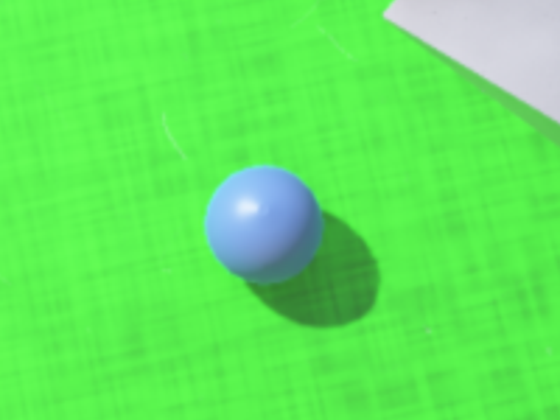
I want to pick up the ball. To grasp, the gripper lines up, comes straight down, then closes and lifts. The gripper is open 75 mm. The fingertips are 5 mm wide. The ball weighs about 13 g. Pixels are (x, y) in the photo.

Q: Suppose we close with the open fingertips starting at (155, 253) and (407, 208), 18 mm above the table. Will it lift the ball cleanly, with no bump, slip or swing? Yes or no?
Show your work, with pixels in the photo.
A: Way in: clear.
The fingers overlap it by 17 mm from their tips.
Width at the pads: 33 mm
Once gripped, the pads press on it about 5° from head-on.
Weight: about 13 g
Center of mass: (264, 224), 3 mm horizontally from the middle of where it's gripped
The pads can hold that.
Answer: Yes
